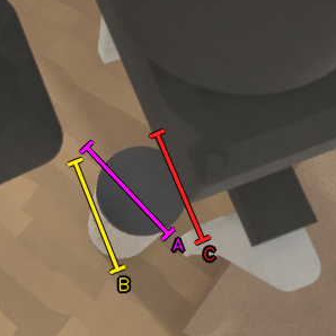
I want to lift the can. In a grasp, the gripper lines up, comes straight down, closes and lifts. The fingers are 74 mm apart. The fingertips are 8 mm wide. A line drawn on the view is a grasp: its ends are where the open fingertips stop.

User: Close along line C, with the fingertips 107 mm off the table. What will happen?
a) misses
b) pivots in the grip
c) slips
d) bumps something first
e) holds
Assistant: c
